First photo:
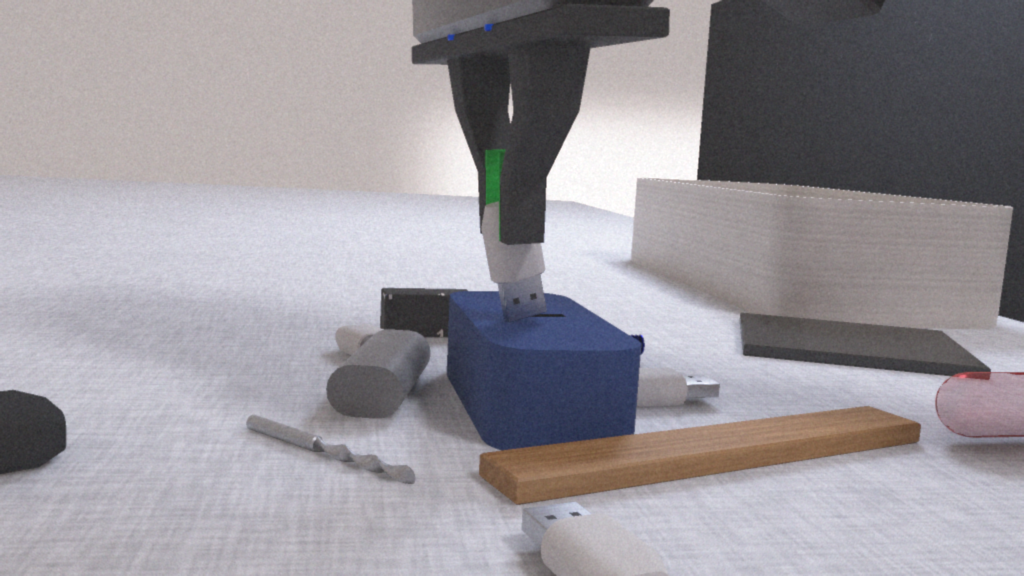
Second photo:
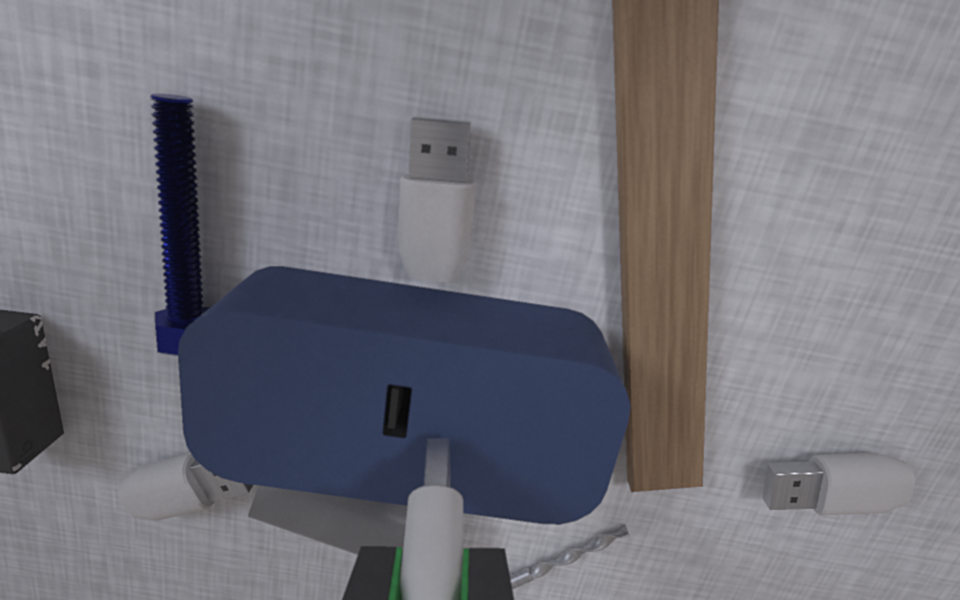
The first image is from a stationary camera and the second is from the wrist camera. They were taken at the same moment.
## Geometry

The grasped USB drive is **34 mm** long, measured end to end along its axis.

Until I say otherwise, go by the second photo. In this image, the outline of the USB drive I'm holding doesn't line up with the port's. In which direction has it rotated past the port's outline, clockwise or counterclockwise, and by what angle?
Counterclockwise, 8°.
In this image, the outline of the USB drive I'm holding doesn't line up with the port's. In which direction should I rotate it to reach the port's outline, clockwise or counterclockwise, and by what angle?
Clockwise, 8°.
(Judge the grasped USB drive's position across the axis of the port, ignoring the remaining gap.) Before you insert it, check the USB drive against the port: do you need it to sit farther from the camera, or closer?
Closer
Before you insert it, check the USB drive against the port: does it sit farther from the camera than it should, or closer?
Farther
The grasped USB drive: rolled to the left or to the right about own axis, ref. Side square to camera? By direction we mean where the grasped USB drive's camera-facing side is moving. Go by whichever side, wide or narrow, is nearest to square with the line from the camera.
left
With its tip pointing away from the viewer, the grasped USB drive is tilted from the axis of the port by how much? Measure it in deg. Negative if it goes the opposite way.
-14
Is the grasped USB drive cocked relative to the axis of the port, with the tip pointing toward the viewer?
yes
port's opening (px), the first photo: (544, 315)
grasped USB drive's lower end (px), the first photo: (525, 315)
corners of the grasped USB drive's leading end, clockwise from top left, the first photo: (503, 319), (541, 308), (547, 312), (508, 322)
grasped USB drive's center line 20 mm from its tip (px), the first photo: (513, 249)
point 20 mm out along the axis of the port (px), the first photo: (548, 249)
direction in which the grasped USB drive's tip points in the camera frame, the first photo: [0.17, 0.95, 0.27]
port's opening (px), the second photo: (397, 411)
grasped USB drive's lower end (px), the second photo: (439, 456)
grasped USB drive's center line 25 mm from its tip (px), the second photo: (432, 576)
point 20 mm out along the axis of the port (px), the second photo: (378, 478)
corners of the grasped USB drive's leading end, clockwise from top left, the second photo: (427, 437), (449, 437), (450, 474), (429, 474)
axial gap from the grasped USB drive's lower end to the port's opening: 2 mm
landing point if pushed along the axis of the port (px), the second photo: (439, 451)
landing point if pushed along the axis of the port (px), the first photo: (525, 321)
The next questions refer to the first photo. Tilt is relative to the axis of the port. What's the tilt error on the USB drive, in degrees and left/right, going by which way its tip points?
12° right
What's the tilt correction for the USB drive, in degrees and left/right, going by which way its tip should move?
12° left
